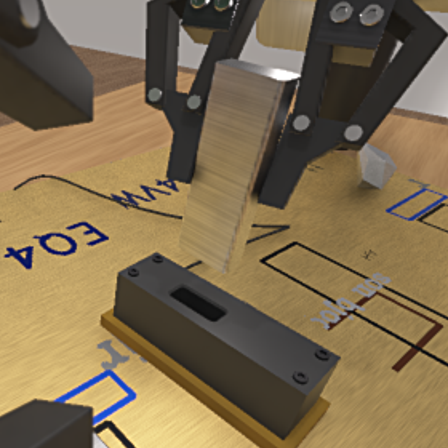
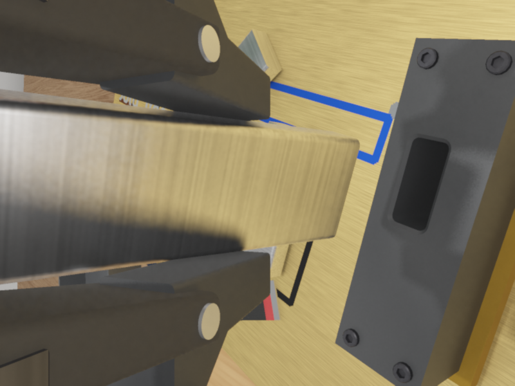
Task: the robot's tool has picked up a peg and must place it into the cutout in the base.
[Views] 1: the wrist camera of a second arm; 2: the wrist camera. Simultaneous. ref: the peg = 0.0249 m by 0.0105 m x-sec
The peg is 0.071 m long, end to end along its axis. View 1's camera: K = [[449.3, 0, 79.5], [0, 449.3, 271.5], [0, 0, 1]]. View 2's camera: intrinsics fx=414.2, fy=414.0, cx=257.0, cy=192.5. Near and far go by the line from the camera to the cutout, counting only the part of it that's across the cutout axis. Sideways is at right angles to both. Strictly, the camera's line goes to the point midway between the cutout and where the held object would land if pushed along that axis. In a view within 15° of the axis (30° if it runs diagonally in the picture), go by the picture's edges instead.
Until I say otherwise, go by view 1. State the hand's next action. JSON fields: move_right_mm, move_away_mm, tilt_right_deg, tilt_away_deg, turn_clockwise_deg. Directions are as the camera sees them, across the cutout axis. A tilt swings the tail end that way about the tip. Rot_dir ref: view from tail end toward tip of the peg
{"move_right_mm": 0.8, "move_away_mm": 6.8, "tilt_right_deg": -1, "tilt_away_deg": 1, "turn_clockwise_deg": -2}
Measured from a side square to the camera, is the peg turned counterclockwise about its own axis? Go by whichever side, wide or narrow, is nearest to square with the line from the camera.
no
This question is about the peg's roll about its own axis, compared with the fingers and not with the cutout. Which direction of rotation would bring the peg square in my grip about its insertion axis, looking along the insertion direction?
Counterclockwise
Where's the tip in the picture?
[207, 254]
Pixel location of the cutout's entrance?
[197, 302]
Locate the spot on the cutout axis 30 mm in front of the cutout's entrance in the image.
[211, 247]
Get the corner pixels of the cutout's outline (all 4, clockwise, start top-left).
[168, 293], [182, 284], [227, 311], [213, 321]
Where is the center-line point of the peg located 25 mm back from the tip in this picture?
[221, 200]
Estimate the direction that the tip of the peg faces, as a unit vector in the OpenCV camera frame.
[-0.04, 0.79, 0.61]
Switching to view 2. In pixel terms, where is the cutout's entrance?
[417, 184]
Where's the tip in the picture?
[330, 184]
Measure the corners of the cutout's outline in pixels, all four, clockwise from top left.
[412, 135], [449, 143], [422, 233], [388, 220]
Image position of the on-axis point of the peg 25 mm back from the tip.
[252, 185]
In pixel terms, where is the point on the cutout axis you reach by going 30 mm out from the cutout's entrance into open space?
[354, 182]
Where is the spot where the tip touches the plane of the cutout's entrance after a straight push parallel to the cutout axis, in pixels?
[395, 186]
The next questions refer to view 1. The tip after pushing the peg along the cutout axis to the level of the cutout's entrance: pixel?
[193, 310]
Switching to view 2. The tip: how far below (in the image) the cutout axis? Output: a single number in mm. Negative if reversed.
0.8
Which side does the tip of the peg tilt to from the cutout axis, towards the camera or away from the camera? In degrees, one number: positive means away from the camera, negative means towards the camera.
-1
